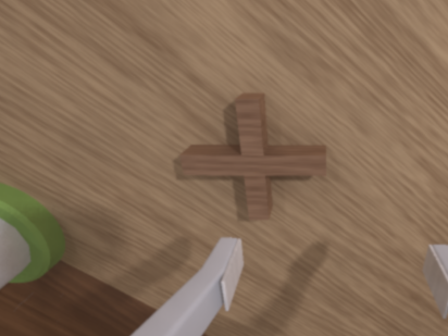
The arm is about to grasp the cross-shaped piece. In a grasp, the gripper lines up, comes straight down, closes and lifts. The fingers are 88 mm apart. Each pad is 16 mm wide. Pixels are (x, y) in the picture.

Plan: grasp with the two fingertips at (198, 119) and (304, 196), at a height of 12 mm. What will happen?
It's held firmly, and lifts cleanly.
